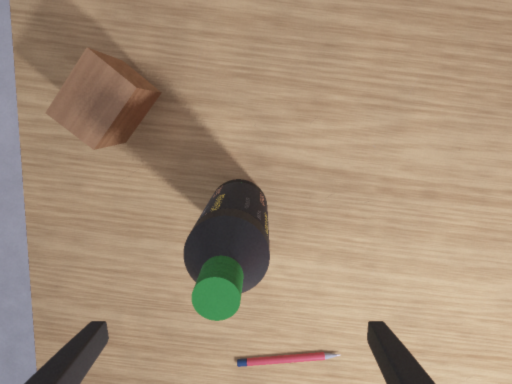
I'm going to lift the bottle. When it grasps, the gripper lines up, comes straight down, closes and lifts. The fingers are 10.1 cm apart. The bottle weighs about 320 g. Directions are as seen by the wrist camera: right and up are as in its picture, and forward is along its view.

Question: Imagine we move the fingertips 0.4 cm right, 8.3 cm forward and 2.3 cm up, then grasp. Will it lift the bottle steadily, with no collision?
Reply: No.
